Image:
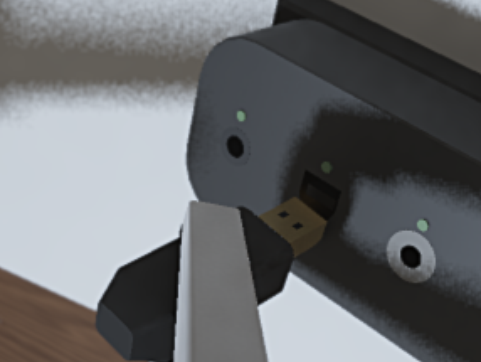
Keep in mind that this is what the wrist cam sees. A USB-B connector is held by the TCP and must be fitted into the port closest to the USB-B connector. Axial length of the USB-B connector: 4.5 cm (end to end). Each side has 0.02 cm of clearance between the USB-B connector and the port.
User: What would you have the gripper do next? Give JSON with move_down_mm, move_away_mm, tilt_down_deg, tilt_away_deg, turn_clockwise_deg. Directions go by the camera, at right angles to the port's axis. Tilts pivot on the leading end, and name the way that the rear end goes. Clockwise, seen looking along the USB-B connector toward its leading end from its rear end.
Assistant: {"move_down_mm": -3.2, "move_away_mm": -3.6, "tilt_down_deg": -2, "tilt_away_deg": -6, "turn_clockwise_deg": -5}
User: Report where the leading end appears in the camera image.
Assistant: (306, 223)
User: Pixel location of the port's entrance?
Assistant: (317, 198)
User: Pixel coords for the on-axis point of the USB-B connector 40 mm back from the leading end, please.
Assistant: (140, 316)
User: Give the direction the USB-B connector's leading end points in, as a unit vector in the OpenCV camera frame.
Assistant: [0.73, -0.42, 0.54]
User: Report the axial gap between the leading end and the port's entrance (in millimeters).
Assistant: 1.5 mm
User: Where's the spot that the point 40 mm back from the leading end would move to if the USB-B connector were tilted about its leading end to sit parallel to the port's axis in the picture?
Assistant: (149, 302)
